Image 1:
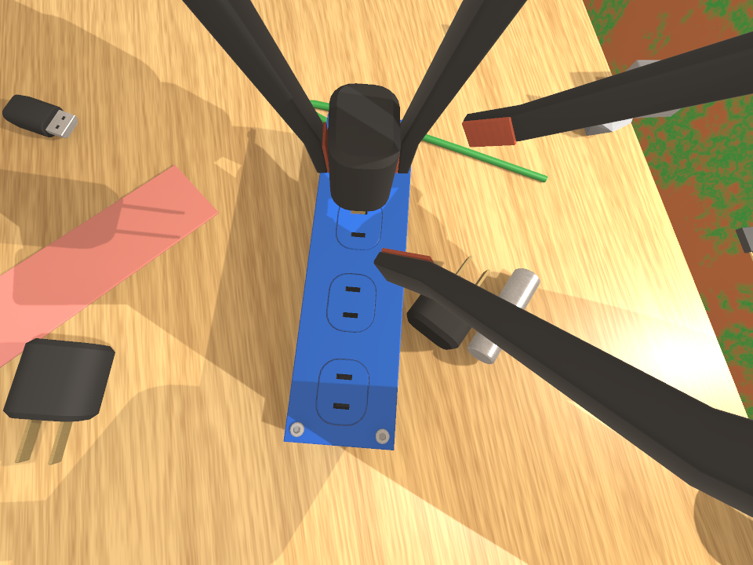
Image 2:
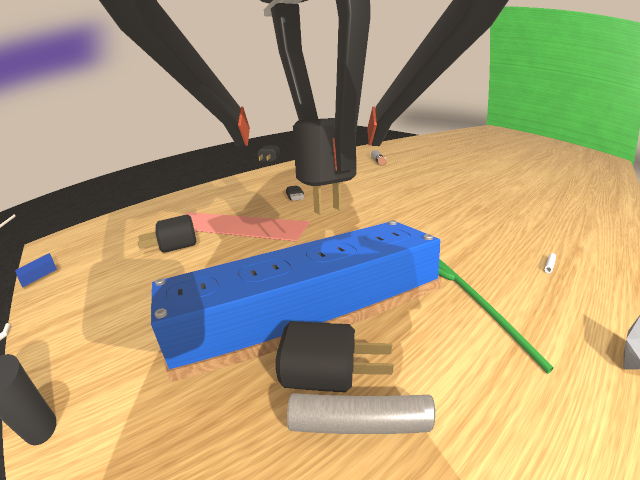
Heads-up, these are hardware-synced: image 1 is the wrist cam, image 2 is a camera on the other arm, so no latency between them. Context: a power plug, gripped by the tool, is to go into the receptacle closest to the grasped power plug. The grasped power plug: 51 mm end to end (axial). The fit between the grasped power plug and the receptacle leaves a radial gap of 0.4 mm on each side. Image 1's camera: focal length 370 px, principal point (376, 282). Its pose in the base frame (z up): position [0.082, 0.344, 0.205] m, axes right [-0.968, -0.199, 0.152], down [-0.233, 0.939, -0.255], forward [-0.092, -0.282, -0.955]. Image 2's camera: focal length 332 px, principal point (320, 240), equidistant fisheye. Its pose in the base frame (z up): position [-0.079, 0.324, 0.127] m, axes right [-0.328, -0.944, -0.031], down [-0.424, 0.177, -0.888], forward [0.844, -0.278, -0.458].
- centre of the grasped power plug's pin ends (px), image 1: (358, 199)
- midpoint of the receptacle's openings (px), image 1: (359, 223)
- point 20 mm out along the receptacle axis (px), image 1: (358, 204)
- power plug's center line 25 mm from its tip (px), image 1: (361, 167)
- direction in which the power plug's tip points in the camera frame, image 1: [-0.09, 0.28, 0.96]
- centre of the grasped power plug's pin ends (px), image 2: (327, 211)
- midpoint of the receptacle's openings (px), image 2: (331, 251)
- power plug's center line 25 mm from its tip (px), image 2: (326, 167)
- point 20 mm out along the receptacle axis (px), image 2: (328, 219)
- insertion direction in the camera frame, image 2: [0.09, 0.93, 0.35]
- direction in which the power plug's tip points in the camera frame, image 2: [0.05, 0.92, 0.40]
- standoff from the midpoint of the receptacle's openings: 25 mm
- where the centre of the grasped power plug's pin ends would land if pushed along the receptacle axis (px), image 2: (331, 251)
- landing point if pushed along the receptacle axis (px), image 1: (359, 223)
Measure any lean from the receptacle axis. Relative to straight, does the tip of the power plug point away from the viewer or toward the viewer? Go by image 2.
away
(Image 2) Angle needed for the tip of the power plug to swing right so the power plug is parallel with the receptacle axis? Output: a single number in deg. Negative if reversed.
2
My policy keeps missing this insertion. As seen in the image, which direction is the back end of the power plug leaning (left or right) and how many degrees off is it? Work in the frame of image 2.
Right, 2 degrees
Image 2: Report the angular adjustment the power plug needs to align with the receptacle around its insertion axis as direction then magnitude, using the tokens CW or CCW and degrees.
CW 4
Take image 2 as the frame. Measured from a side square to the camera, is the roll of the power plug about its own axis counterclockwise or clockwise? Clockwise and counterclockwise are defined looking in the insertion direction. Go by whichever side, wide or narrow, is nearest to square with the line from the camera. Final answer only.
counterclockwise
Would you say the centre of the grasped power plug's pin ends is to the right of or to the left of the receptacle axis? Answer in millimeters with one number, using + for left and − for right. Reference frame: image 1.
0
